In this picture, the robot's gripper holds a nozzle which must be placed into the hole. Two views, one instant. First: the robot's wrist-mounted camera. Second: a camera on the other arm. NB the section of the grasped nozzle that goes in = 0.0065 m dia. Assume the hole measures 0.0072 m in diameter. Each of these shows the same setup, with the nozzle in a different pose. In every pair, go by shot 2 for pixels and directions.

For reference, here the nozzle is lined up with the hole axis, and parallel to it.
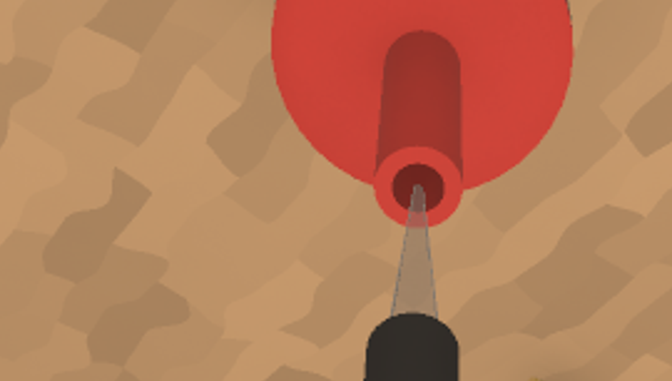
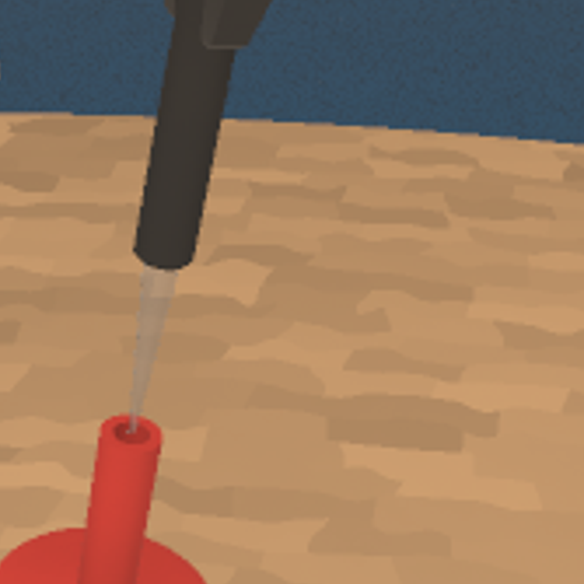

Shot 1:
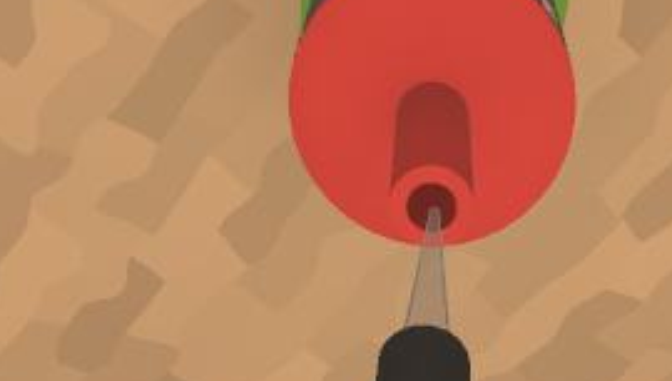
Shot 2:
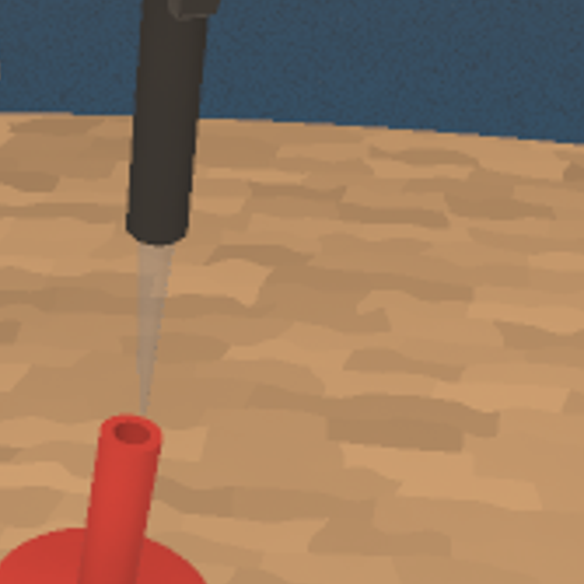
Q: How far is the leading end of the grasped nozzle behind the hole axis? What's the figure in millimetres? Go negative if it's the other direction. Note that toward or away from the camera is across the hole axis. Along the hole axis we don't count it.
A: 0
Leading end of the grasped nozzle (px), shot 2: (143, 412)

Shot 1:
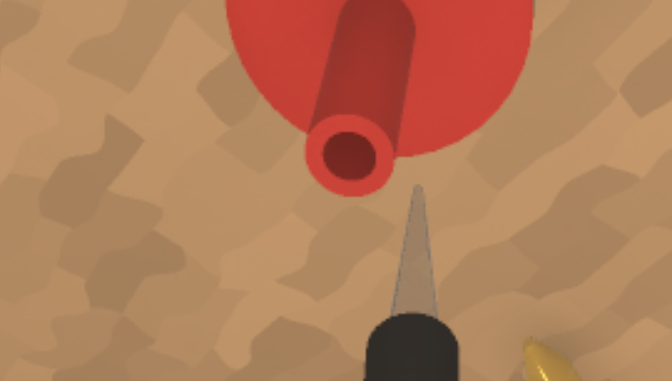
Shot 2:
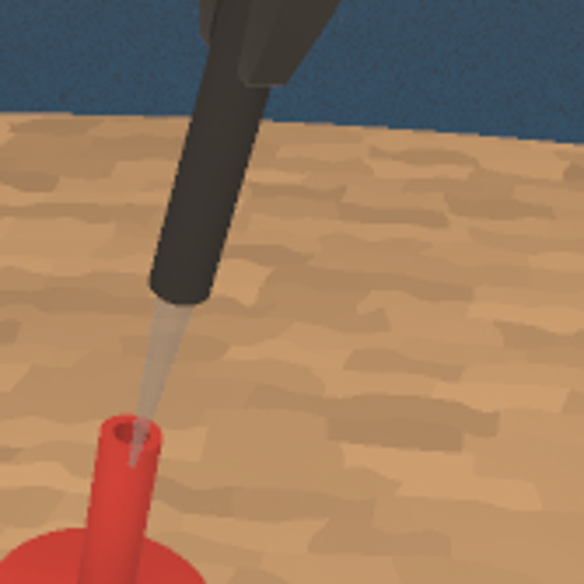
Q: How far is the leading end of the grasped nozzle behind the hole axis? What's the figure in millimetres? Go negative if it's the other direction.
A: -10
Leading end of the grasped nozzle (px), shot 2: (131, 464)
